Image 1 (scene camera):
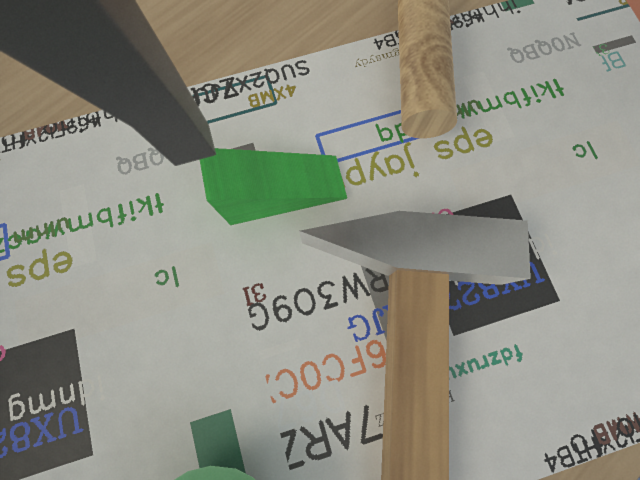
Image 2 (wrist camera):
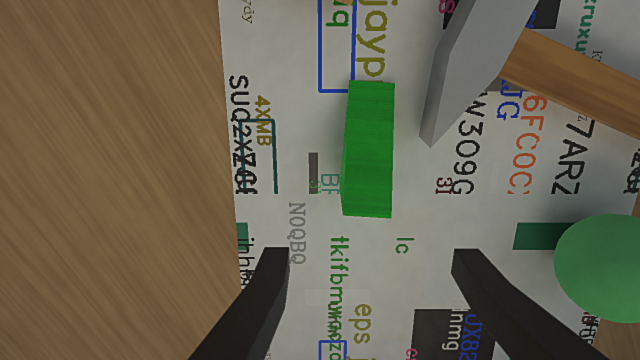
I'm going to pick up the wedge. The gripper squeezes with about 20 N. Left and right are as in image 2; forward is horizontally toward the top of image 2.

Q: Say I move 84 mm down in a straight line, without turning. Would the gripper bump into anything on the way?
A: No
